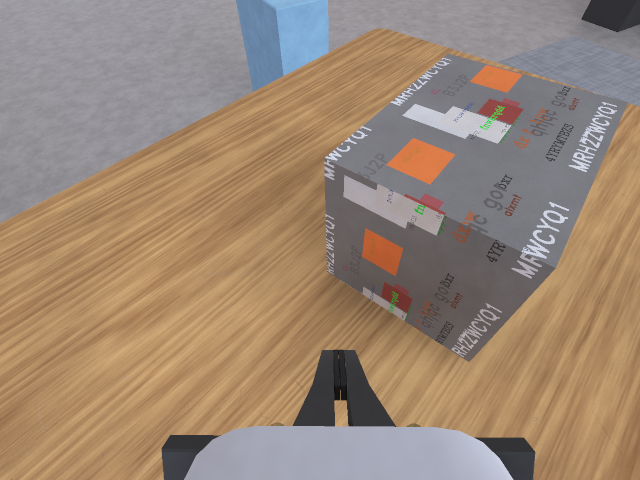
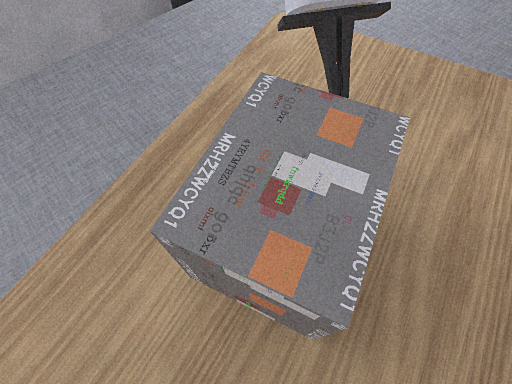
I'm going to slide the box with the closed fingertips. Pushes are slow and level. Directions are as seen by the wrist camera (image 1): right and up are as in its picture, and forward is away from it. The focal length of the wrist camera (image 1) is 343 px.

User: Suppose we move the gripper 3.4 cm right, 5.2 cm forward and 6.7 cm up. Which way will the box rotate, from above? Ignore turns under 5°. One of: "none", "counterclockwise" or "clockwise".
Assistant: clockwise
